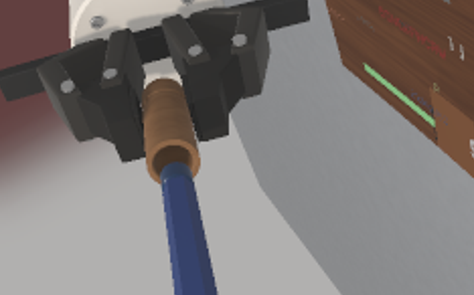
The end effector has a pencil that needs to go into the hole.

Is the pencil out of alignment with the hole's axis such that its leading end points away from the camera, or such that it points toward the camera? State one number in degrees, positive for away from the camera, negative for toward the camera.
3
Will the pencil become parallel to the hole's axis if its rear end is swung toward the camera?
no
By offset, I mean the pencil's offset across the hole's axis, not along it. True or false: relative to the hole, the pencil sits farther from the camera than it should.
False
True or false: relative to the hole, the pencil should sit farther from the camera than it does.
True
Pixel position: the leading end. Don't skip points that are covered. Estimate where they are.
(176,174)
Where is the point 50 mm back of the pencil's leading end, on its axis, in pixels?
(194,284)
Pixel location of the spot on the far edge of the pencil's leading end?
(177,185)
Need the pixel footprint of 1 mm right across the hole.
3.5
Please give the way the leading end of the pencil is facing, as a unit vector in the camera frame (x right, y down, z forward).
[-0.11, -0.37, 0.92]
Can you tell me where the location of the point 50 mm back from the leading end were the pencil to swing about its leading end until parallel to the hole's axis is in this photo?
(194,292)
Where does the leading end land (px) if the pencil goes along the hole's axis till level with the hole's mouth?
(173,156)
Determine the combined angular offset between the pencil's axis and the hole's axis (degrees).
3 degrees
